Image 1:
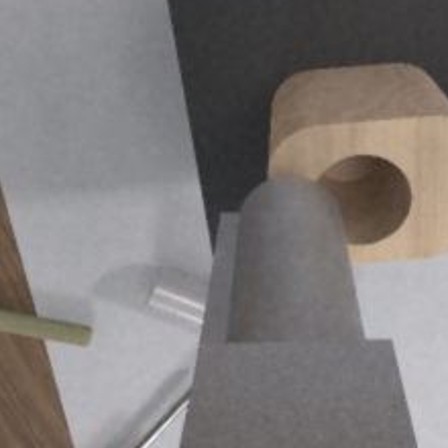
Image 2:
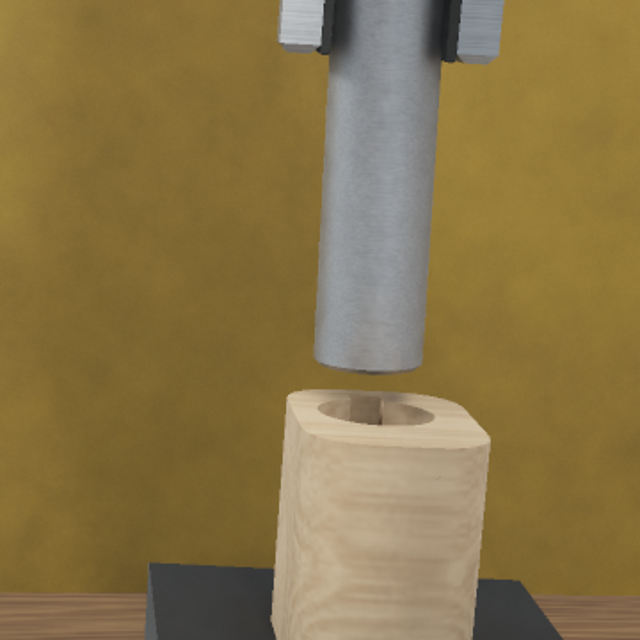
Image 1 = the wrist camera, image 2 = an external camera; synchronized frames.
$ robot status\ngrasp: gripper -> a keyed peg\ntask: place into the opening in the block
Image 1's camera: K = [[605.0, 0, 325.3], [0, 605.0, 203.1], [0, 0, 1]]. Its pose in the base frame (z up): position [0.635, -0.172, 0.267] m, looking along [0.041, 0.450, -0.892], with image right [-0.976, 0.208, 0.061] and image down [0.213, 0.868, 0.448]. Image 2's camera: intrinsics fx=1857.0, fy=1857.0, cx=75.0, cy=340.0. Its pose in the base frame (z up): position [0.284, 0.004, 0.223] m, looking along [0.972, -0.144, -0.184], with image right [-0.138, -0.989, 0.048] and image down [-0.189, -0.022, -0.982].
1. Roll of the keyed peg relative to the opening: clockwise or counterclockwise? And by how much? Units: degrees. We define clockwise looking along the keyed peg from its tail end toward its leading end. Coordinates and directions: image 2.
4.2° clockwise

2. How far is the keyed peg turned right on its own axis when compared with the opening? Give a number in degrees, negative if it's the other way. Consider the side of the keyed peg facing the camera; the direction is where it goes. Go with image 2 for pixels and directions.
-4.2

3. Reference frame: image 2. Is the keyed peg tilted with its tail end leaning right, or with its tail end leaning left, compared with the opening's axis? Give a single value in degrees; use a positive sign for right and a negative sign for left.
-1.2

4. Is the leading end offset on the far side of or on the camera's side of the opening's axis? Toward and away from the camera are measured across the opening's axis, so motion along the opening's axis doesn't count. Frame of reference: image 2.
far side

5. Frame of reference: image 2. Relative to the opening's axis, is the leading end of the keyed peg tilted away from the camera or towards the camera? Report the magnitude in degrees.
0.7° away
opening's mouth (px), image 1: (361, 201)
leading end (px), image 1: (290, 220)
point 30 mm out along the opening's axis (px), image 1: (380, 274)
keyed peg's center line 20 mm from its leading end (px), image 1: (292, 272)
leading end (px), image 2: (367, 364)
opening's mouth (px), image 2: (375, 412)
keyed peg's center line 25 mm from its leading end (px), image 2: (374, 244)
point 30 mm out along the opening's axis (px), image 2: (387, 263)
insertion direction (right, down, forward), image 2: [-0.05, 0.98, 0.18]
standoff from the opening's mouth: 6.4 mm
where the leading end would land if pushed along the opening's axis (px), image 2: (365, 395)
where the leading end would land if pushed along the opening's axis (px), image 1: (290, 206)
